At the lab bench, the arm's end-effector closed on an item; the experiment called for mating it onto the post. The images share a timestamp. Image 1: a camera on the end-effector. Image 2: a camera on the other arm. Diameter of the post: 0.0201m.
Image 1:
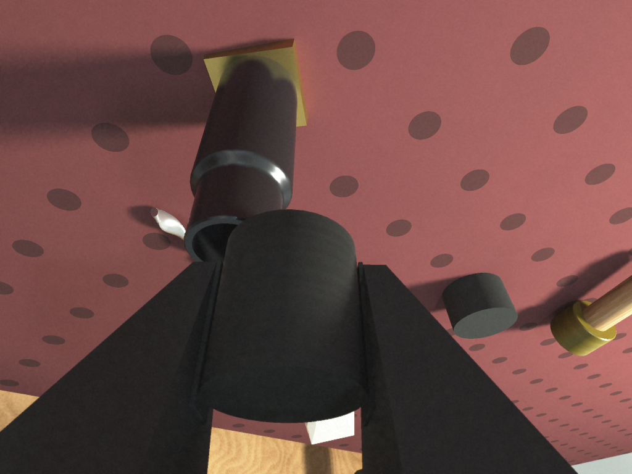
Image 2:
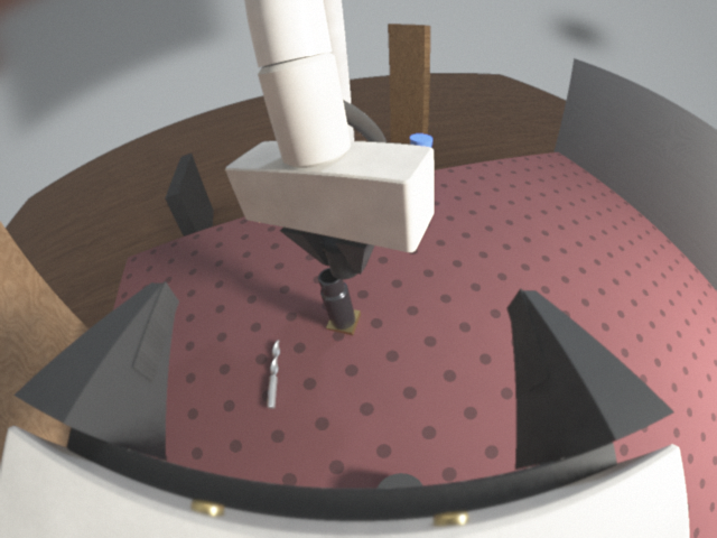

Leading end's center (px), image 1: (291, 252)
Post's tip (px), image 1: (231, 249)
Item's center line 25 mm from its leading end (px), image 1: (284, 382)
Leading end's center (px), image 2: (346, 268)
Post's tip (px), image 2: (329, 275)
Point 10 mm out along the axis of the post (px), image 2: (326, 267)
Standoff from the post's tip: 5.9 mm
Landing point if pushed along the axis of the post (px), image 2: (347, 273)
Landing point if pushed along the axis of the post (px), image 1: (292, 229)

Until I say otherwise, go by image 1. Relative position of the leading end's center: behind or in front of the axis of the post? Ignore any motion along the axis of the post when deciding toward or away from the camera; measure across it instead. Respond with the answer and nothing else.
In front

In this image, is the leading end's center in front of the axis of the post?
Yes

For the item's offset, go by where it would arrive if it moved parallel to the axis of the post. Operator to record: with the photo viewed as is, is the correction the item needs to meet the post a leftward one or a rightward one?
Leftward

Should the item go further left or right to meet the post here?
left

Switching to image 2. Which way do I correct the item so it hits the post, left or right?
left
